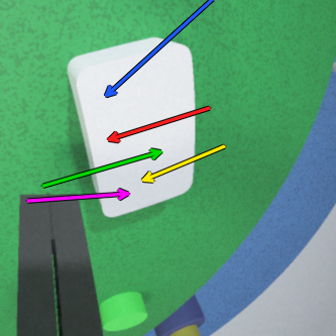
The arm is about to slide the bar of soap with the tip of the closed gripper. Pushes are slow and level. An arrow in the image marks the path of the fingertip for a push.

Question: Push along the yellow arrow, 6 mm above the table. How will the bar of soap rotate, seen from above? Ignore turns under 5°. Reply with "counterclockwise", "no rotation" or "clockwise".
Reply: clockwise
